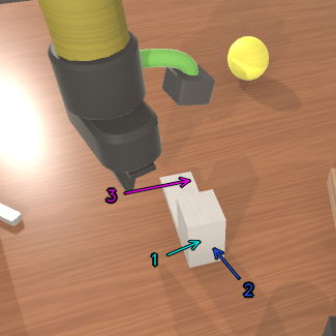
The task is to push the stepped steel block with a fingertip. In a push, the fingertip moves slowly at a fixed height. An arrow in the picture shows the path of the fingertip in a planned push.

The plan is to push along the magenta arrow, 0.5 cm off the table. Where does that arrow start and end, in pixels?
From (125, 193) to (188, 180)

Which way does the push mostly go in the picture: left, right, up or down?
right

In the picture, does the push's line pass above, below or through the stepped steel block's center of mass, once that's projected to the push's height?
Above it

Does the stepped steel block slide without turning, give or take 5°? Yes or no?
No
